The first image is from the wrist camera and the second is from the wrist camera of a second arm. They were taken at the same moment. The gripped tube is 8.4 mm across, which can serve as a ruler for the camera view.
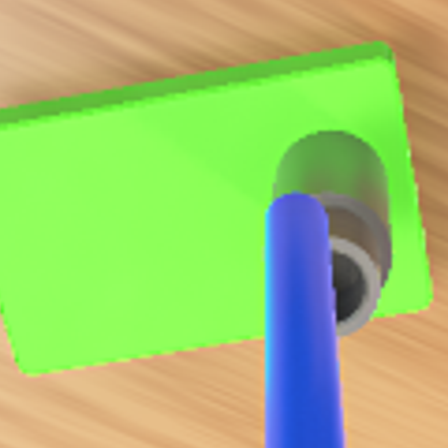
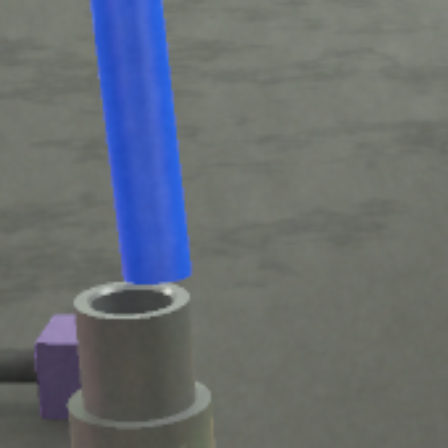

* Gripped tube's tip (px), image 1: [296, 223]
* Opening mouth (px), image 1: [327, 288]
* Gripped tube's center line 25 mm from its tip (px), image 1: [299, 306]
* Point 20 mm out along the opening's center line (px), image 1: [324, 341]
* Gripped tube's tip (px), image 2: [157, 276]
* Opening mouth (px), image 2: [131, 299]
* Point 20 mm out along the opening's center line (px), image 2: [120, 147]
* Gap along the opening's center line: 6.8 mm
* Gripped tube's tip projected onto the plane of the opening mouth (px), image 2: [161, 328]
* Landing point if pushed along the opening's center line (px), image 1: [297, 207]
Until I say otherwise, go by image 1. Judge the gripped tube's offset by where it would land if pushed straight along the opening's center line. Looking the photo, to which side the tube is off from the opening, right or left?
Left
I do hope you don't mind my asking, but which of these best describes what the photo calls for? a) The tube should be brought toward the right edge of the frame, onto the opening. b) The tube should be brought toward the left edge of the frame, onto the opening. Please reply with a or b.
a
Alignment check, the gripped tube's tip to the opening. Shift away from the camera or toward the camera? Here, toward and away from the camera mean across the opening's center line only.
Away
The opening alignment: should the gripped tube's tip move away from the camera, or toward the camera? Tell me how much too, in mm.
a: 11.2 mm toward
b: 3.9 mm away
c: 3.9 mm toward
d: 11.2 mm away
d
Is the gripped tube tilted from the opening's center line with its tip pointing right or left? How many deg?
Left, 3°
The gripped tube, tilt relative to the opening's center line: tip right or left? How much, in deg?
Left, 3°
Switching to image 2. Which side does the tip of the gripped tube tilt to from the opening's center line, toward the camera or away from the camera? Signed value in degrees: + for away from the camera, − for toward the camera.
-6
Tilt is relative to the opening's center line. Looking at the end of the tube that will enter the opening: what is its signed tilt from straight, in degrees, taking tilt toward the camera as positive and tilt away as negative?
6°
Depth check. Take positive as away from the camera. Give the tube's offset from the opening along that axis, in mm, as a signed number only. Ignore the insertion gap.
-11.6
